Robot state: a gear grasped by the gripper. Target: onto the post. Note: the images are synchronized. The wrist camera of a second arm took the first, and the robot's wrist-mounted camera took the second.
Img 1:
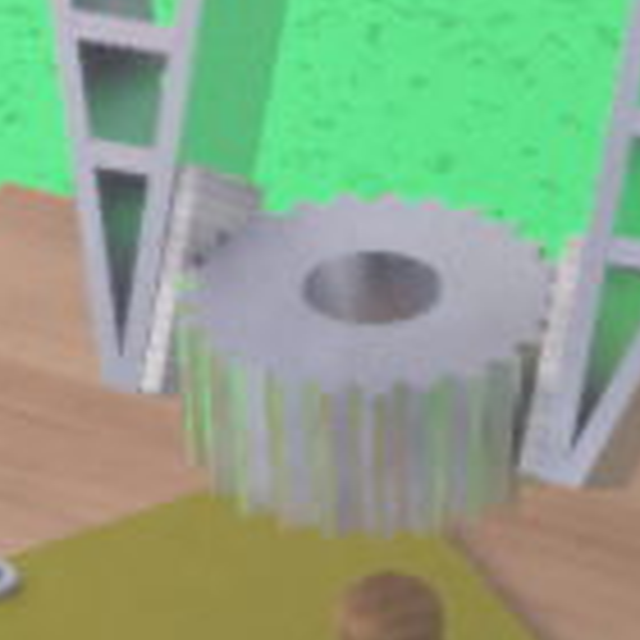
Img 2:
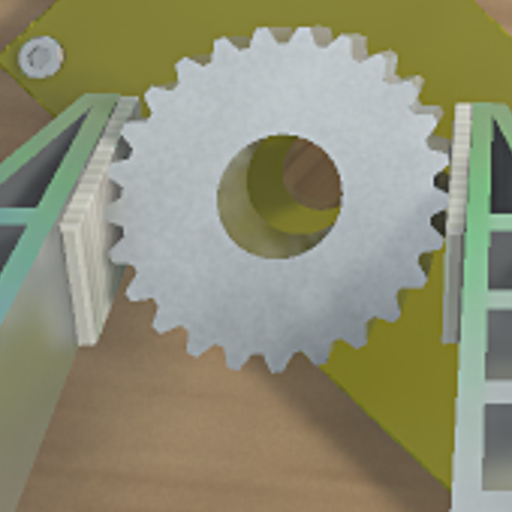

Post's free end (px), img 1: [387, 597]
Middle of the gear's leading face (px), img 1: [374, 430]
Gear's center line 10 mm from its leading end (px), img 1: [373, 343]
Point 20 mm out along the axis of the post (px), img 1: [375, 442]
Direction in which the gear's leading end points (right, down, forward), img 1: [0.00, 0.74, 0.68]
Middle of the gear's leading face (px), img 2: [303, 177]
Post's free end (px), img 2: [322, 169]
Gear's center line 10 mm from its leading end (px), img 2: [289, 189]
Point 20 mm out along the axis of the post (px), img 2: [305, 179]
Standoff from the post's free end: 22 mm
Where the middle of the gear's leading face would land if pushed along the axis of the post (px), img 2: [321, 167]
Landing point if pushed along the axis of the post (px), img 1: [387, 599]
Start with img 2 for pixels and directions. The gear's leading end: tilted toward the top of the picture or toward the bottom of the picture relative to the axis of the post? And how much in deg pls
3° up
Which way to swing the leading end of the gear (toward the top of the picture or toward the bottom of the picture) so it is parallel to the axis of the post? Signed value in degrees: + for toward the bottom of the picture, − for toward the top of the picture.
3
